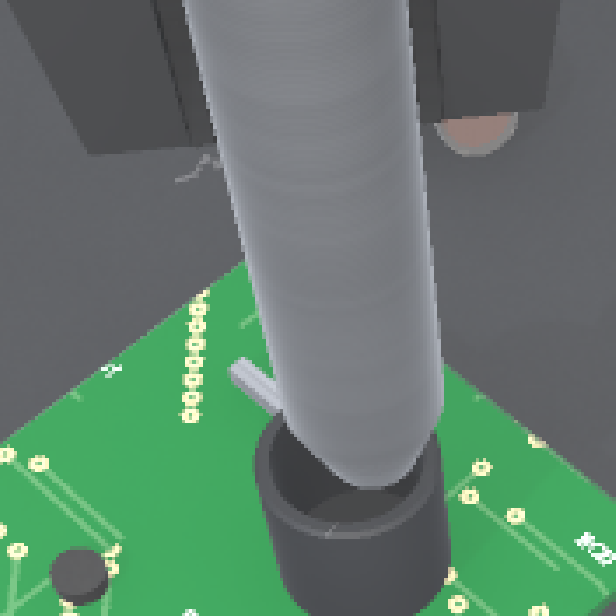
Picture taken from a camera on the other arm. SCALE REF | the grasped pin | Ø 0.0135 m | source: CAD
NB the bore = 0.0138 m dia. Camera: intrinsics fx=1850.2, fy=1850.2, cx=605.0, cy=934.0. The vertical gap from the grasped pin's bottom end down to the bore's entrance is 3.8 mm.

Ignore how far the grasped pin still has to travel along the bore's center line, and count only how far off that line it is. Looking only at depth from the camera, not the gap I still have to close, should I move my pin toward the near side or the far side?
Toward the far side.

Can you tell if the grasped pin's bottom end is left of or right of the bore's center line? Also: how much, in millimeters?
Right, 2.3 mm

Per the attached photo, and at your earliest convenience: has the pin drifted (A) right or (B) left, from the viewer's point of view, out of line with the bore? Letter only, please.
A

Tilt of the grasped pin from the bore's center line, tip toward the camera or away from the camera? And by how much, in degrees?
Away, 5 degrees

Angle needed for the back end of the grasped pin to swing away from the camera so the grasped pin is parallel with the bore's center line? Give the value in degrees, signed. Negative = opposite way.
5
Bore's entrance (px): (347, 457)
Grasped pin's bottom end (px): (372, 448)
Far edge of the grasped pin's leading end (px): (365, 409)
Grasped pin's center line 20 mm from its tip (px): (347, 303)
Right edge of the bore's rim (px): (424, 446)
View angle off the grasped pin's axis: 33 degrees
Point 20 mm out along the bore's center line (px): (318, 300)
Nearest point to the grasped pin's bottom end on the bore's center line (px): (342, 430)
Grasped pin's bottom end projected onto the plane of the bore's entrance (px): (376, 475)
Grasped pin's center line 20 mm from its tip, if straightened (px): (345, 285)
